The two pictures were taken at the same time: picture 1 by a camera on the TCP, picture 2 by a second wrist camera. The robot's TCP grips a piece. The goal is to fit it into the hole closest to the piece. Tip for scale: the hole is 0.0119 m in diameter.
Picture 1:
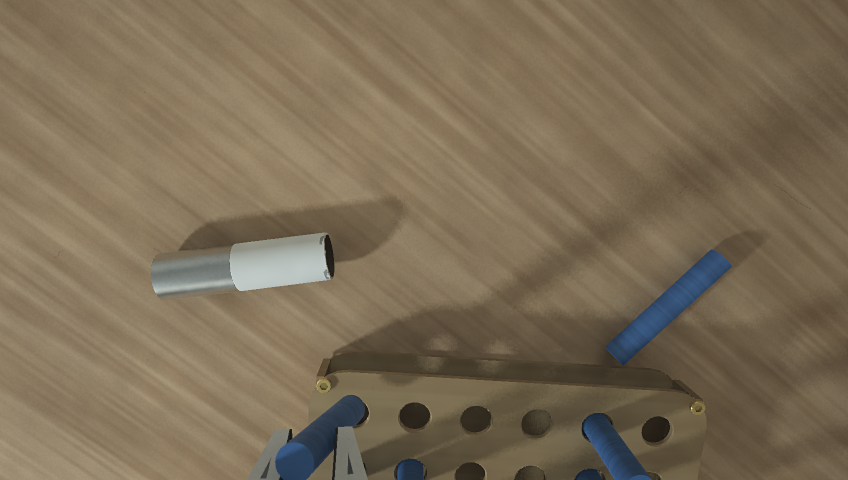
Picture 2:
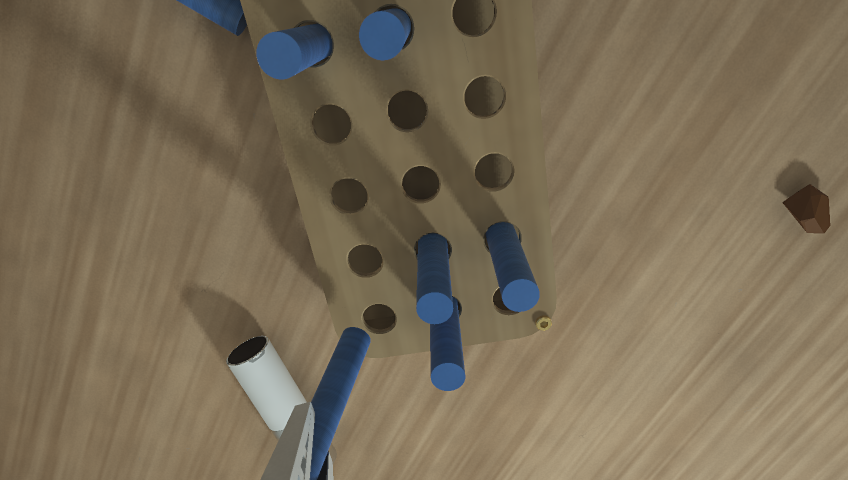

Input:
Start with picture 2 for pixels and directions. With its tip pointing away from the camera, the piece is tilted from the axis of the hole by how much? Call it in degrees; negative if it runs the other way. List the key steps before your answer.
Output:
If it were straight, the piece would be seen about 35° from end-on
It's seen about 49° from end-on
Its back end leans 49 - 35 = 14° further from the camera, so its tip points nearer to the camera
Final answer: -14
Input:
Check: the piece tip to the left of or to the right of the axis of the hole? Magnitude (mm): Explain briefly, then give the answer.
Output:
Tip at [356, 337], hole at [379, 318]
Gap along the axis ≈ 9.9 mm
Pushed straight in, it lands at [359, 322]
Its miss has a component of 18.6 px to the left
Scale that way ≈ 2.79 px/mm
Offset = 18.6 / 2.79 = 6.7 mm
Final answer: Left, 6.7 mm
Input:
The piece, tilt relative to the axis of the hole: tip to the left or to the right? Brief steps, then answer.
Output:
Tip at [356, 337]
30 mm back along its center line: [326, 409]
If it were straight, that would be at [344, 396]
The difference has a component of 16.4 px to the left
At about 3.41 px/mm, that's 16.4 / 3.41 = 4.8 mm
Its back end leans asin(4.8 / 30) = 9° that way, so its tip points to the right
Final answer: Right
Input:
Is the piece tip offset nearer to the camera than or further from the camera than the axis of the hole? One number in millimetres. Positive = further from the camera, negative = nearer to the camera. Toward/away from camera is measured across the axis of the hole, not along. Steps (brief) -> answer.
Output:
Picture 2: tip at [356, 337], hole at [379, 318]
Picture 1: tip at [351, 409], hole at [353, 414]
Let g be the gap along the axis, d the offset away from picture 2's camera, and s the offset to the right in picture 2
s ≈ -6.6 mm
In picture 2 it looks 7.3 mm out along the axis: 0.54 g + 0.84 d + 0.03 s = 7.3
In picture 1 it looks -1.0 mm across the axis (right is positive): -0.97 d - 0.23 s = -1.0
Solving: g = 9.8 mm, d = 2.6 mm
Final answer: 2.6
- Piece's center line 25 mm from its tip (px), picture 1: [331, 427]
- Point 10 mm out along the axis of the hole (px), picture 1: [350, 427]
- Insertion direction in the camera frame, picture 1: [-0.02, -0.17, 0.98]
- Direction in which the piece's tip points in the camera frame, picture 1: [0.12, 0.07, 0.99]
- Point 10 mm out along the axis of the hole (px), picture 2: [376, 334]
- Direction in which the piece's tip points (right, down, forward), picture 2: [0.21, -0.57, 0.79]
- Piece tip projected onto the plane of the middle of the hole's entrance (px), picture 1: [353, 396]
